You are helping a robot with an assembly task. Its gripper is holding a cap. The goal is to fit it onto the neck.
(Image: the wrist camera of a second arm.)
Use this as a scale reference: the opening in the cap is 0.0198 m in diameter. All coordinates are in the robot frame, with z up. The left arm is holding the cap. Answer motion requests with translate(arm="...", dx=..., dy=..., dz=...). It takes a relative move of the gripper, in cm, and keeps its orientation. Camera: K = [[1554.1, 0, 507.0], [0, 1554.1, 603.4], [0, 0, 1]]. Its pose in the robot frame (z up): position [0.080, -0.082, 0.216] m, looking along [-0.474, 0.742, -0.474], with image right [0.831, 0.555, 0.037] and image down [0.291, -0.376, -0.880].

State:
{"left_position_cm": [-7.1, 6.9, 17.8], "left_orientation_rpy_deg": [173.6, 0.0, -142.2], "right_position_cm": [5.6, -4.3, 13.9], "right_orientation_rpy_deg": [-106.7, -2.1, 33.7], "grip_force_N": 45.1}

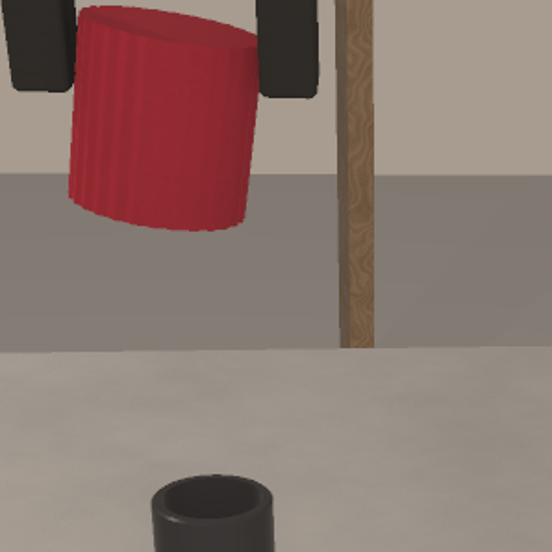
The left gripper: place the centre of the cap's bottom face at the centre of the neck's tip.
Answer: translate(arm="left", dx=0.4, dy=0.3, dz=-4.3)

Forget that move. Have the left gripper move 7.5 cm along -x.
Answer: translate(arm="left", dx=-7.5, dy=0.0, dz=0.0)
